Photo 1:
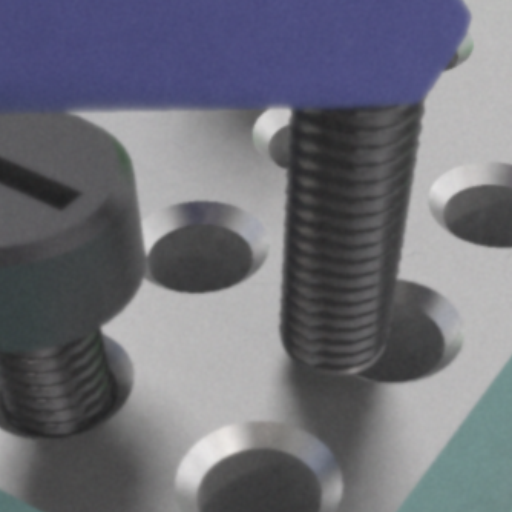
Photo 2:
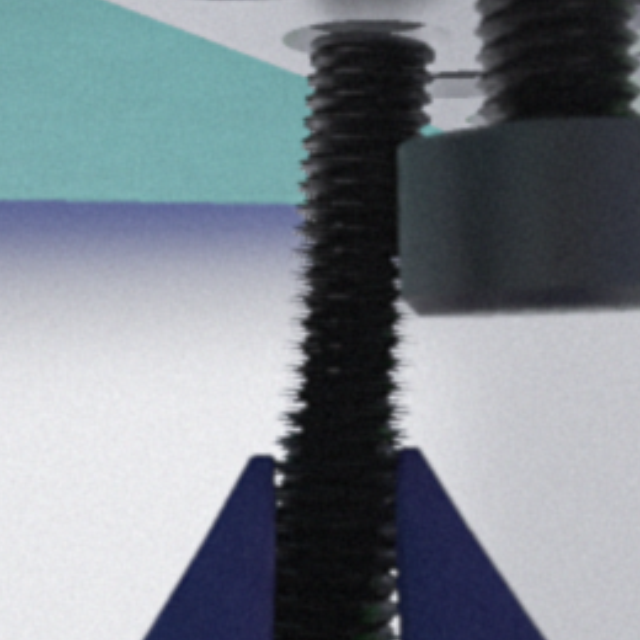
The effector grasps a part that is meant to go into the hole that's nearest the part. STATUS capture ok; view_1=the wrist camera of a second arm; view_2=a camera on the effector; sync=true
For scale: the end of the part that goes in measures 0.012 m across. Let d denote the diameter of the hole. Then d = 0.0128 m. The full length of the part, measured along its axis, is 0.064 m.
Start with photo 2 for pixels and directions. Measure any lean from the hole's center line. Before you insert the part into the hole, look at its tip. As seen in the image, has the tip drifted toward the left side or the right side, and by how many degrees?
The right side, 5 degrees

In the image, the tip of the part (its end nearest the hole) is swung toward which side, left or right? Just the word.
right

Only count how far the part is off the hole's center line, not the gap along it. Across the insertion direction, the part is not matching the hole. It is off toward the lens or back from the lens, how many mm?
Toward the lens, 7 mm.
